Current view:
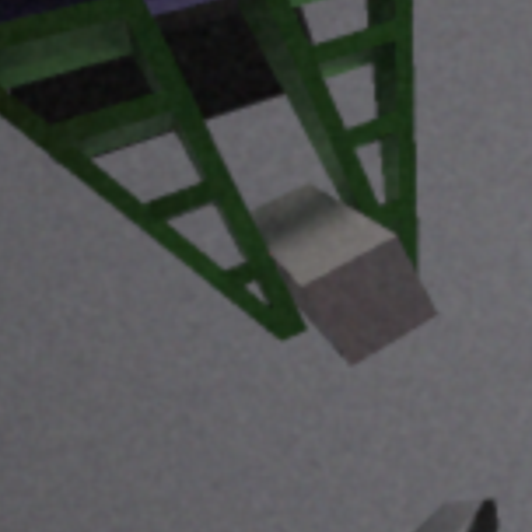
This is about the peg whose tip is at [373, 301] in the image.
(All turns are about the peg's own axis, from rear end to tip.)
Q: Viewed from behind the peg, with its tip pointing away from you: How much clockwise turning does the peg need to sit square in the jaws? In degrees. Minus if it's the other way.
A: -4.9
